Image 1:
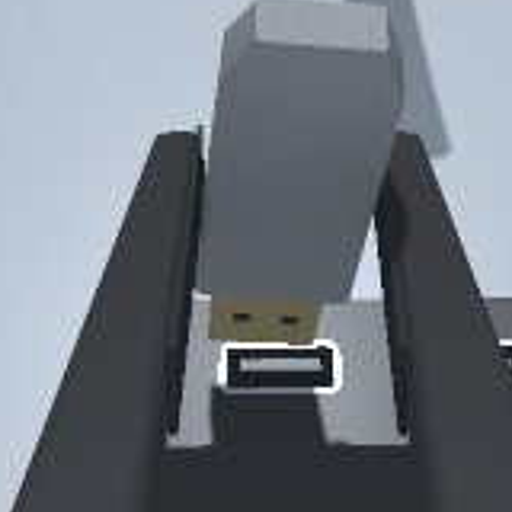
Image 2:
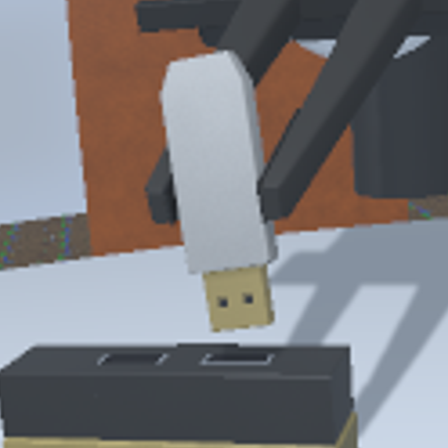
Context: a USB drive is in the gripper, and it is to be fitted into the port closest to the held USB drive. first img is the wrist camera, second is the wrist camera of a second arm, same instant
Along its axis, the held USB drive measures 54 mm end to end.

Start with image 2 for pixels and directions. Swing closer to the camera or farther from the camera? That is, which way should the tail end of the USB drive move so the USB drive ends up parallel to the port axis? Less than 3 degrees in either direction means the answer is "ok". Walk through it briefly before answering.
If it were straight, the USB drive would be seen about 74° from end-on
It's seen about 82° from end-on
Its tail end leans 82 - 74 = 8° farther from the camera, so its tip points closer to the camera
=> closer
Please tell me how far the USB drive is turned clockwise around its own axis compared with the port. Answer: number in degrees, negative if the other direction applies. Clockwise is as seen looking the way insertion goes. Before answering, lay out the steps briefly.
Across its tip, its midline runs from (215, 330) to (272, 323)
Matched to the port, that would run from (215, 330) to (272, 323)
So it's rolled about 0°
=> 0
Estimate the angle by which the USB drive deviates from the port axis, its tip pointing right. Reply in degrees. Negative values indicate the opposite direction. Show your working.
Tip at (243, 327)
50 mm back along its center line: (204, 75)
If it were straight, that would be at (223, 71)
The difference has a component of 18.7 px left
At about 5.32 px/mm, that's 18.7 / 5.32 = 3.5 mm
Its tail end leans asin(3.5 / 50) = 4° that way, so its tip points right
=> +4
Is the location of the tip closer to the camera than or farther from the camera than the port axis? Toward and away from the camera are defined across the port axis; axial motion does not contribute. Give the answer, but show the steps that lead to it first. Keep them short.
Image 2: tip at (243, 327), port at (237, 358)
Image 1: tip at (260, 325), port at (280, 367)
Let g be the gap along the axis, d the offset away from image 2's camera, and s the offset to the right in image 2
s ≈ 1.9 mm
In image 2 it looks 6.1 mm out along the axis: 0.95 g + 0.31 d = 6.1
In image 1 it looks 4.4 mm out along the axis: 0.55 g - 0.79 d - 0.26 s = 4.4
Solving: g = 6.9 mm, d = -1.4 mm
=> closer
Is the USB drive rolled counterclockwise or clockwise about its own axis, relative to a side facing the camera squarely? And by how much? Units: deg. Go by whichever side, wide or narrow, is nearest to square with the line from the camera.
Unclear from this view: somewhere between 37 degrees clockwise and 9 degrees clockwise. I'd look again from closer, or from another side.
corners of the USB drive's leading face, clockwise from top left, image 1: (209, 303), (312, 310), (312, 347), (207, 340)
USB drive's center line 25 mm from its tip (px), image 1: (285, 202)
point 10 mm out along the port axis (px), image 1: (279, 313)
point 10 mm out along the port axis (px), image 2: (232, 310)
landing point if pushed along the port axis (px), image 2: (246, 360)
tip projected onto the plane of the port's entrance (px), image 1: (261, 361)
